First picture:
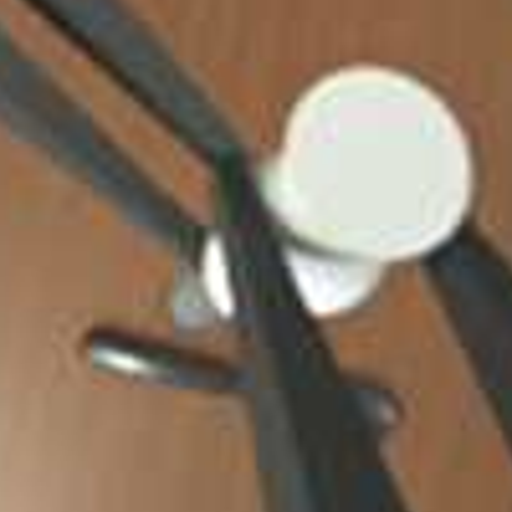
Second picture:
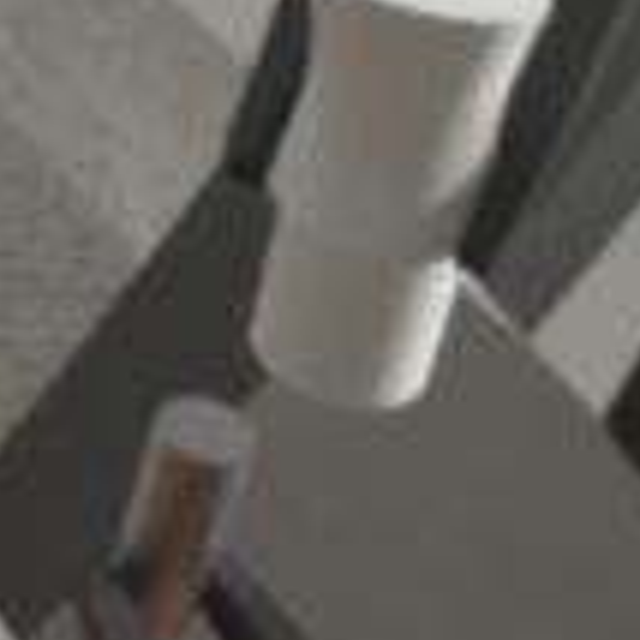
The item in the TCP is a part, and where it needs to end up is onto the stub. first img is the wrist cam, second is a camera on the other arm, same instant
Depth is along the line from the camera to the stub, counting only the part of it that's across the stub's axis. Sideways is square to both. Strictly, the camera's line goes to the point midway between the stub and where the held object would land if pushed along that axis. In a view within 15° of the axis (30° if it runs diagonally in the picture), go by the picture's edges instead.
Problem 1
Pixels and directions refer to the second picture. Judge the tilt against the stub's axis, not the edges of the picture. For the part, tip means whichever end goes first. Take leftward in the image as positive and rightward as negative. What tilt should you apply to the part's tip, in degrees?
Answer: 2°
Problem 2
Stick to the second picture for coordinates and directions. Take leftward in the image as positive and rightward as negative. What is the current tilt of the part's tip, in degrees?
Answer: -2°
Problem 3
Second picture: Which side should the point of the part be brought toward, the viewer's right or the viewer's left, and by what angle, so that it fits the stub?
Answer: The viewer's left, 2°
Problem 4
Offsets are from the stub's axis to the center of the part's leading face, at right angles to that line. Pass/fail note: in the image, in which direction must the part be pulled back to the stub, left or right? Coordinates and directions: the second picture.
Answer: Left
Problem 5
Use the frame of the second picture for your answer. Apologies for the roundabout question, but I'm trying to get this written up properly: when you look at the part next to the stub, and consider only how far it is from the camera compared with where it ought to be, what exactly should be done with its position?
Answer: Move it closer to the camera
